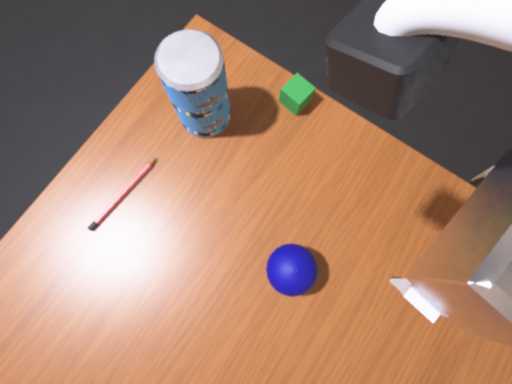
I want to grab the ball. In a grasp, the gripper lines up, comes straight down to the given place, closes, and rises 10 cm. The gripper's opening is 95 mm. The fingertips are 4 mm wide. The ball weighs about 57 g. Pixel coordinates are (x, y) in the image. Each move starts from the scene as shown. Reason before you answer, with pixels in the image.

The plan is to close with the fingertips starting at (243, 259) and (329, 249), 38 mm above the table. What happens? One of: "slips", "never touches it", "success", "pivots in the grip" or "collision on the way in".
Way in: clear.
The fingers overlap it by 15 mm from their tips.
They meet a corner or a slope.
That's too steep for friction to hold.
Answer: slips

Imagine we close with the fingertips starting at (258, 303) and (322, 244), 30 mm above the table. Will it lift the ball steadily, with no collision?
Way in: clear.
The fingers overlap it by 27 mm from their tips.
Width at the pads: 55 mm
Once gripped, the pads press on it about 10° from head-on.
Weight: about 57 g
Center of mass: (291, 269), 3 mm horizontally from the middle of where it's gripped
The pads can hold that.
Answer: Yes

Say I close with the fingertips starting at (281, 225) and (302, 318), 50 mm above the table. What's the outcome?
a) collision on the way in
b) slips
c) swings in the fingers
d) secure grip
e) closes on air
Way in: clear.
The fingers overlap it by 7 mm from their tips.
They meet a corner or a slope.
That's too steep for friction to hold.
Answer: b
